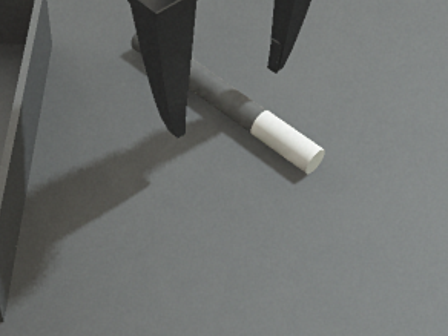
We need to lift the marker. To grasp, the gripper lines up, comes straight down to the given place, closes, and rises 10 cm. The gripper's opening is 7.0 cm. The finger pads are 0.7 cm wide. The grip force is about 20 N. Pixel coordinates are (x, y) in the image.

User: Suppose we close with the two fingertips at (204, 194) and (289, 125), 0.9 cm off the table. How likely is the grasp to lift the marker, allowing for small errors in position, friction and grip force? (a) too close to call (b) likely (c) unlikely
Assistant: a
